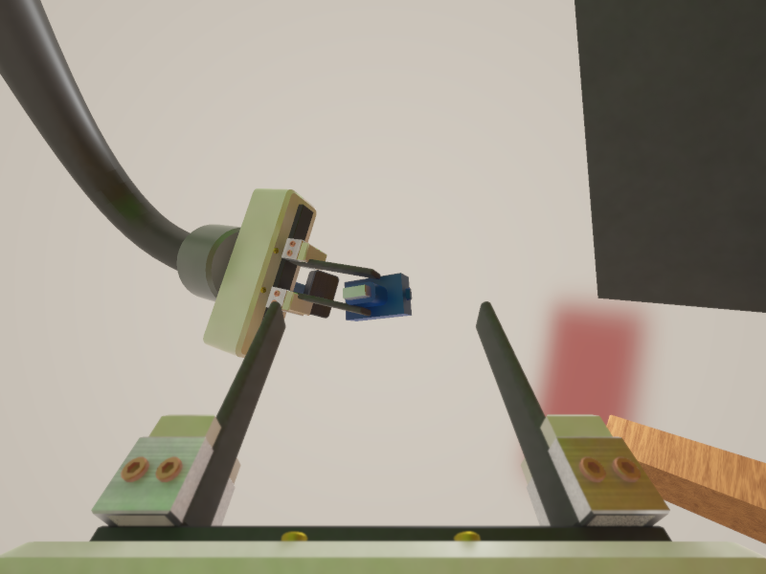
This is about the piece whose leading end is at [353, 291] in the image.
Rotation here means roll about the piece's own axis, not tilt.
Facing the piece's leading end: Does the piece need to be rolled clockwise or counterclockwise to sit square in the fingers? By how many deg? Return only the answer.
18° clockwise
